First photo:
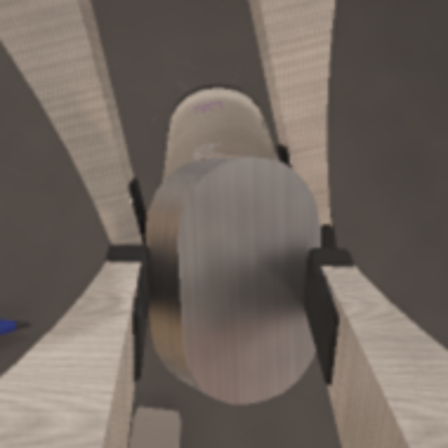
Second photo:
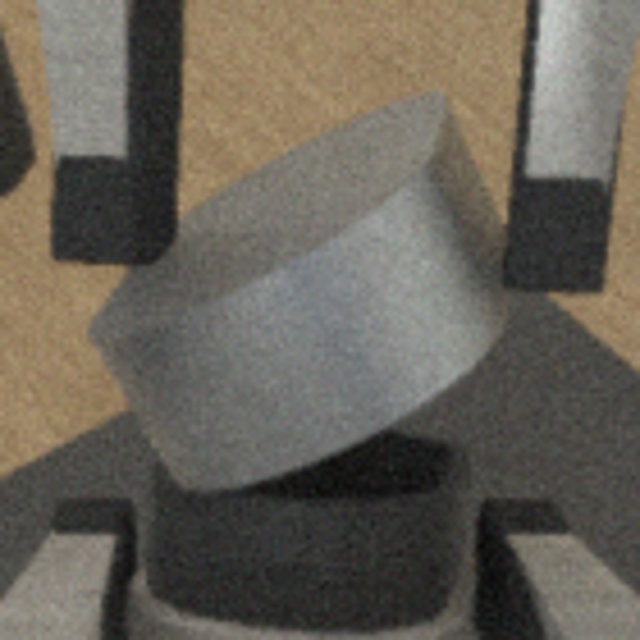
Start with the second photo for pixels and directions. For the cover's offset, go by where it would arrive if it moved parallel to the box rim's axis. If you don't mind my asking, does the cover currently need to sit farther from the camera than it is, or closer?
farther

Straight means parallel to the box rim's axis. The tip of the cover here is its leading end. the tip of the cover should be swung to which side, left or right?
left

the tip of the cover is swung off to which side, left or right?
right

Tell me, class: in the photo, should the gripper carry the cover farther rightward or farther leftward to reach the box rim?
It should carry it farther leftward.

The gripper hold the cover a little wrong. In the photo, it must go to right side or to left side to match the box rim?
Left side

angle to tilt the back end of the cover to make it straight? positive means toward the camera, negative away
-13°
